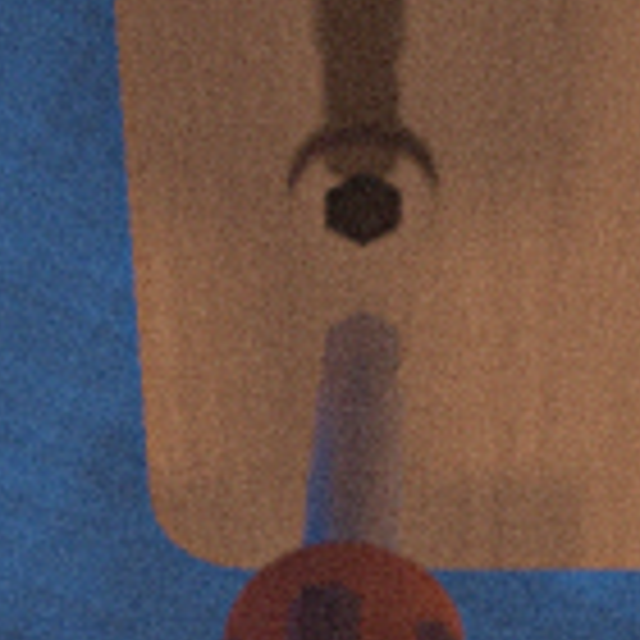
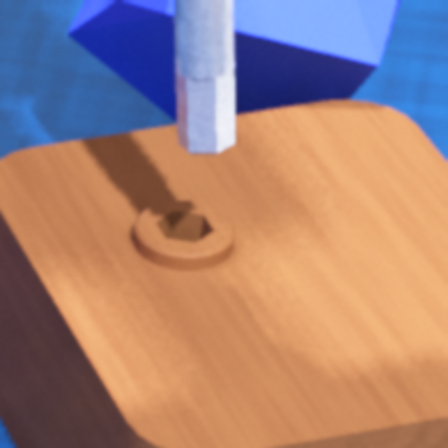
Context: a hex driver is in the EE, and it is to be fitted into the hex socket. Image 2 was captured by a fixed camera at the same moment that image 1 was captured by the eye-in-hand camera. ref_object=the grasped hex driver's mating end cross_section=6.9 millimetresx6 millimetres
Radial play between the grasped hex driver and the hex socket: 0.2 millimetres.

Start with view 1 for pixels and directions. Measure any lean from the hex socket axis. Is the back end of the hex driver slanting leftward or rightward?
It slants leftward.
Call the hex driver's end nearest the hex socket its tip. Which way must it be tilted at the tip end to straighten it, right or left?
left
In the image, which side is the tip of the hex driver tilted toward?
Right
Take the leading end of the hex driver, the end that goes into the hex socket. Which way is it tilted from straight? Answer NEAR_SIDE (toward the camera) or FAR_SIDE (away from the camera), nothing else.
FAR_SIDE
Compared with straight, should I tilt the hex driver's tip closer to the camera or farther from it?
Closer to the camera.
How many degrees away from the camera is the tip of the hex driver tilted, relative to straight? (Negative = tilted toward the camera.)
13°
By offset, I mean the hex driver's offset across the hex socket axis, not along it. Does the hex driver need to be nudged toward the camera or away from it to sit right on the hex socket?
Toward it
